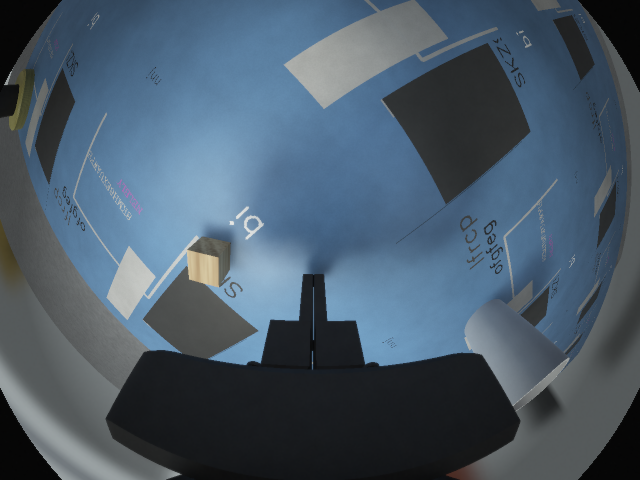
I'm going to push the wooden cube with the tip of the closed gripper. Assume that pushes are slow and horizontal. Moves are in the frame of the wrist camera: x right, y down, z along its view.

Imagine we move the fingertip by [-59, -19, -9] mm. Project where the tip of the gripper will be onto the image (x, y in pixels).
[215, 248]

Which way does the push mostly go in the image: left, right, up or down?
left

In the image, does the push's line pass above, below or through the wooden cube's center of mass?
Above it

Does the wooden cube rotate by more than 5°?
Yes.

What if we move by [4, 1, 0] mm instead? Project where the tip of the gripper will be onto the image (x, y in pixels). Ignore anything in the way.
[320, 283]

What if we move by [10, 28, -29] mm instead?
[331, 345]
